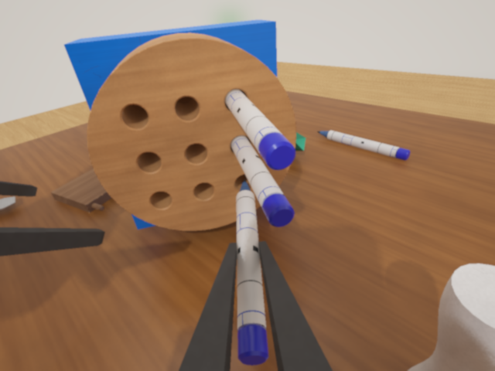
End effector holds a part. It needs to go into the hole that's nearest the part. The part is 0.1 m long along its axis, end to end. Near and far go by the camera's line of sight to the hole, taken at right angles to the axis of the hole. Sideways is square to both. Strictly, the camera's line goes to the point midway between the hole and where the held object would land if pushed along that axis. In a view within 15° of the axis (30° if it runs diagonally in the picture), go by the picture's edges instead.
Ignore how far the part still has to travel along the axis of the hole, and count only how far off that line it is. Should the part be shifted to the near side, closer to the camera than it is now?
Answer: No
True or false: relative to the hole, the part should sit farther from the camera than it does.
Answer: True
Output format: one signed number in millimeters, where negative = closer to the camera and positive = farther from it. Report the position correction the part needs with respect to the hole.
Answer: 2.7
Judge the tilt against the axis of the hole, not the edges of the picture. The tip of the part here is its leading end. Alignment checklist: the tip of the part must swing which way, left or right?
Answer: left
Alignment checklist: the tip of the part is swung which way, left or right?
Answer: right
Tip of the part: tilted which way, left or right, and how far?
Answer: 14° to the right
